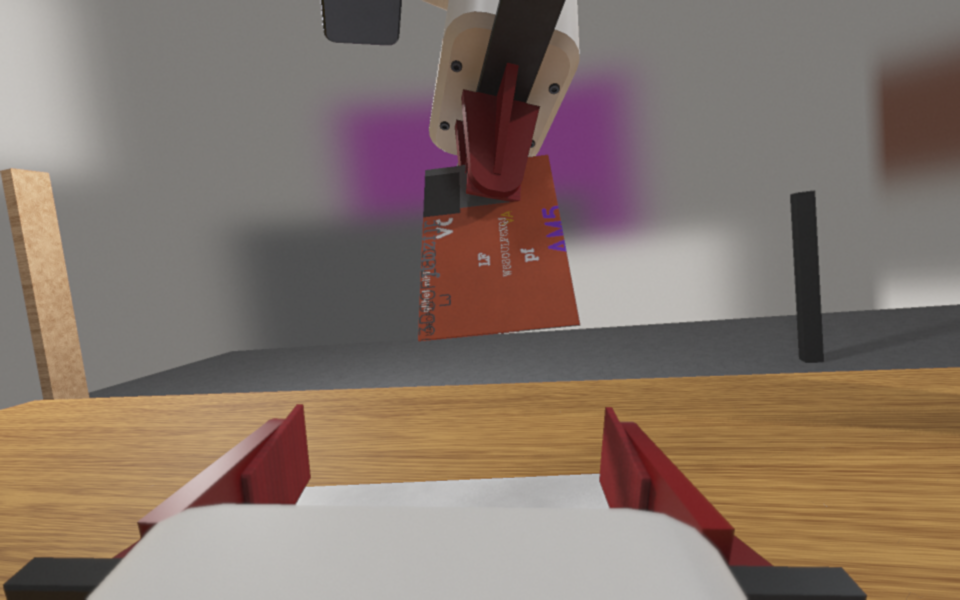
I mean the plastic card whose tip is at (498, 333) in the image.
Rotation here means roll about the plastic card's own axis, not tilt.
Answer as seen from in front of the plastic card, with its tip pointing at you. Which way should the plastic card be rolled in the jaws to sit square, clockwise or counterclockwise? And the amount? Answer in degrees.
clockwise, 19 degrees
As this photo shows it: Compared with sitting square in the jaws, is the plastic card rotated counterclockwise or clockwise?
counterclockwise
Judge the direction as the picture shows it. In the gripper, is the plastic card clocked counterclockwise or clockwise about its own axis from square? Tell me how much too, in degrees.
counterclockwise, 19 degrees
